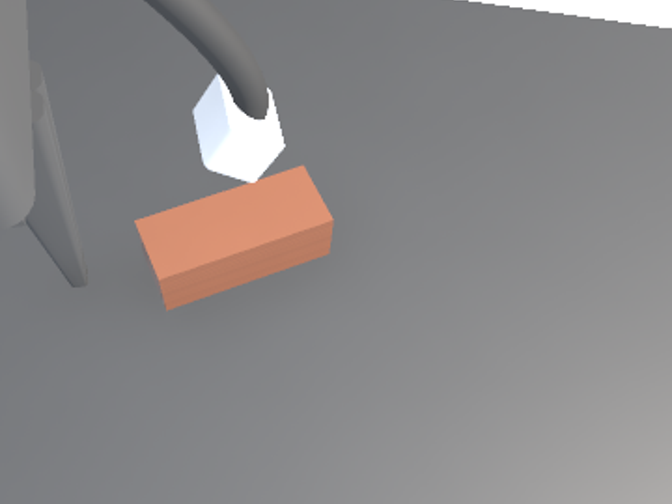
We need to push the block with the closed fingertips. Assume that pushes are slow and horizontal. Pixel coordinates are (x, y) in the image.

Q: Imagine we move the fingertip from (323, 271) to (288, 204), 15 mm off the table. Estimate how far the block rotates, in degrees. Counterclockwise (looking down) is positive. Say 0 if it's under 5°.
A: 31
